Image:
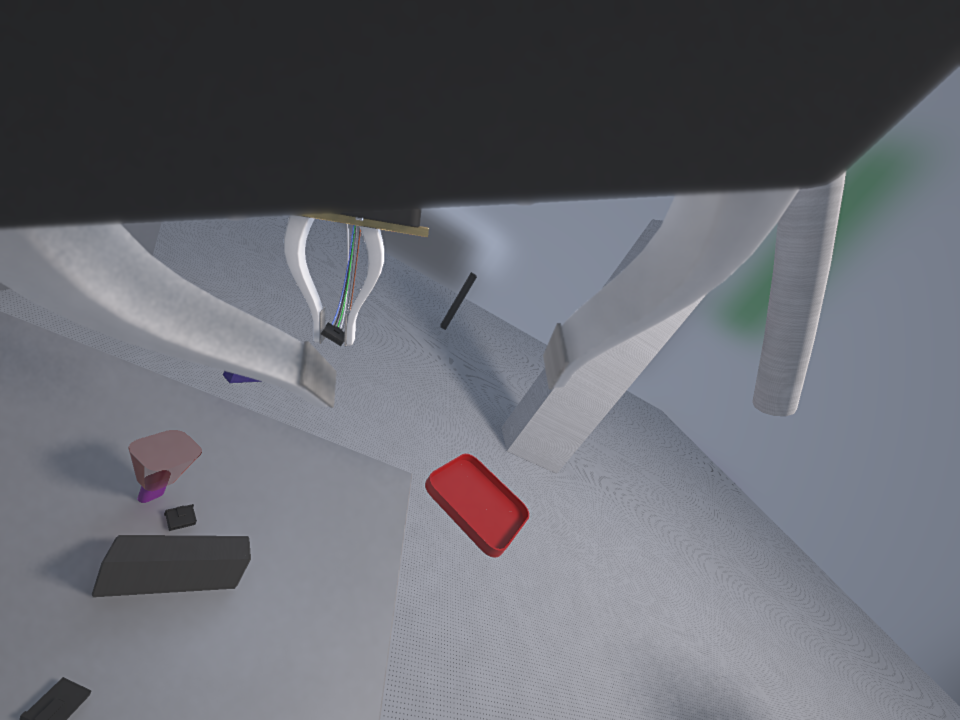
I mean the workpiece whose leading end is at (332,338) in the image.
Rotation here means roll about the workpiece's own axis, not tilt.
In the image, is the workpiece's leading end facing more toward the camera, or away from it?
toward
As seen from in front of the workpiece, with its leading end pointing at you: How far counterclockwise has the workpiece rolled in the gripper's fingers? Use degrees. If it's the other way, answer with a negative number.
-29
